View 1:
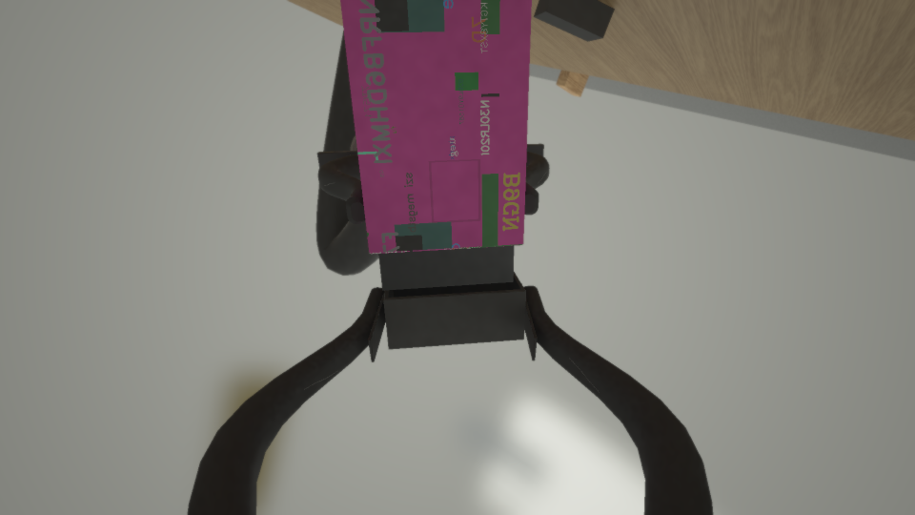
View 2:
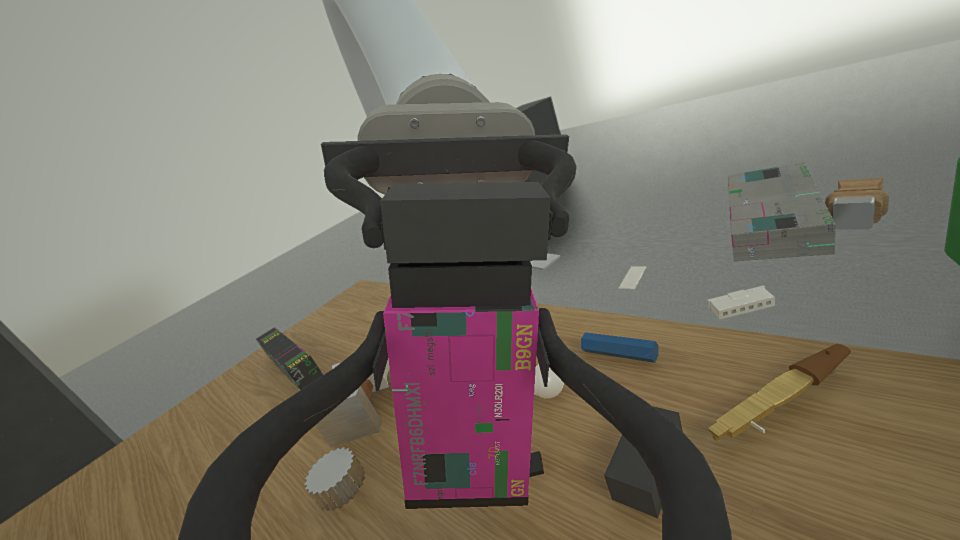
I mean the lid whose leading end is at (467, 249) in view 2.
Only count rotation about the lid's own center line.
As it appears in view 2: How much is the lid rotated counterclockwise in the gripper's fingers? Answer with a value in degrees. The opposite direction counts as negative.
-6
